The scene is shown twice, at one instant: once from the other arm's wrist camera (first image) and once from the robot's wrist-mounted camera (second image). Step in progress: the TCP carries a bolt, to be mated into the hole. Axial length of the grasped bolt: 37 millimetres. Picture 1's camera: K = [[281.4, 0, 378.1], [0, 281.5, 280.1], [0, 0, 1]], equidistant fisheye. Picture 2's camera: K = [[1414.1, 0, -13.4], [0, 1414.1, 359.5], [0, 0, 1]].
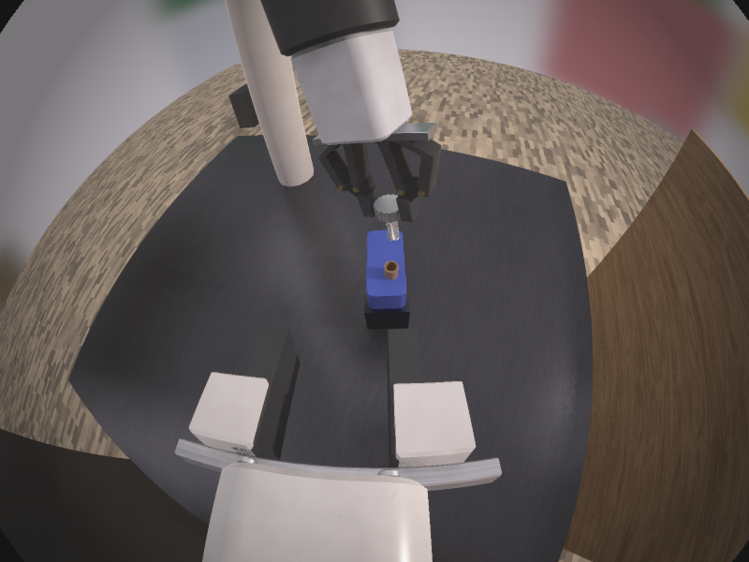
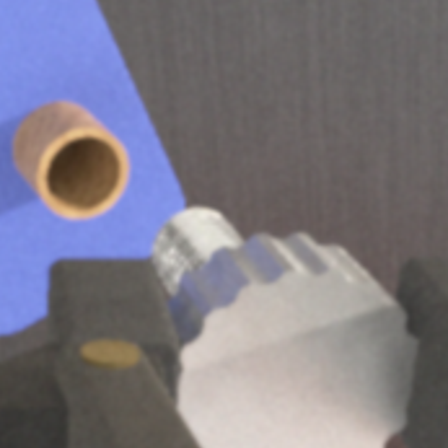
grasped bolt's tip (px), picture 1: [393, 237]
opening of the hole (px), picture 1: [391, 266]
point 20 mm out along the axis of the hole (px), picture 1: [391, 253]
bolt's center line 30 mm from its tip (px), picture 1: [389, 210]
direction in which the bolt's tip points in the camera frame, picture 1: [0.14, 0.58, 0.80]
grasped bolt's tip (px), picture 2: [191, 246]
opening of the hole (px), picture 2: [83, 174]
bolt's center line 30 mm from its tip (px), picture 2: [271, 355]
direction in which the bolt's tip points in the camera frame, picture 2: [-0.13, -0.43, 0.90]
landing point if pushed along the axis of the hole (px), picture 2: [88, 145]
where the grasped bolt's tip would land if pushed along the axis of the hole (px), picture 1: [393, 263]
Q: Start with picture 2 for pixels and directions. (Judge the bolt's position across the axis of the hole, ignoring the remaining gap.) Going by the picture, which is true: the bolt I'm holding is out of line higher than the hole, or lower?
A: higher
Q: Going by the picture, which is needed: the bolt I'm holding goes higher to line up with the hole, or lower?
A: lower
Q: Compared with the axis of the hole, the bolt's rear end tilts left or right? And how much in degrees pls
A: left, 7°
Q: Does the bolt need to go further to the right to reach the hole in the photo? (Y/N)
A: N
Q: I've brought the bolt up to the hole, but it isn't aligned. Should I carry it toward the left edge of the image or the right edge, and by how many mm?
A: The left edge, 1 mm
